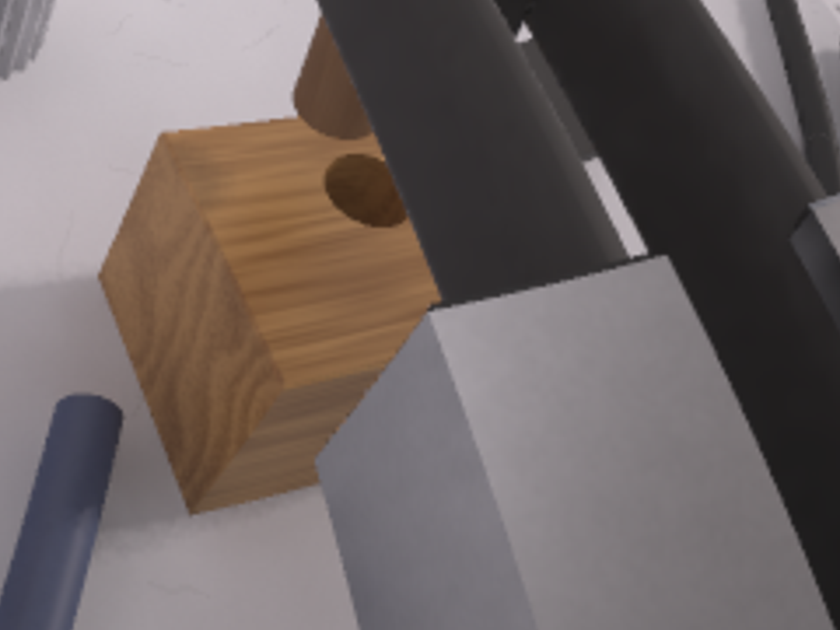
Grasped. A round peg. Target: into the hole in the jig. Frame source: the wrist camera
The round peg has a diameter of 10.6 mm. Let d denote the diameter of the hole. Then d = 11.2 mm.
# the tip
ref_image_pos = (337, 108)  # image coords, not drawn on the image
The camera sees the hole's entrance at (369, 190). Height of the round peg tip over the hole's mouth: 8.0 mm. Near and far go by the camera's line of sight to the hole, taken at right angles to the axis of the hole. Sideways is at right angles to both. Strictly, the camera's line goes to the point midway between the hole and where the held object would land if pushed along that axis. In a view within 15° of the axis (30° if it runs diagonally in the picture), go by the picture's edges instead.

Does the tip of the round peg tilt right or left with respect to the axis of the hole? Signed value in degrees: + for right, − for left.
3
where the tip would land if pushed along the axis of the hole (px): (311, 158)
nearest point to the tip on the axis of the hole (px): (398, 139)
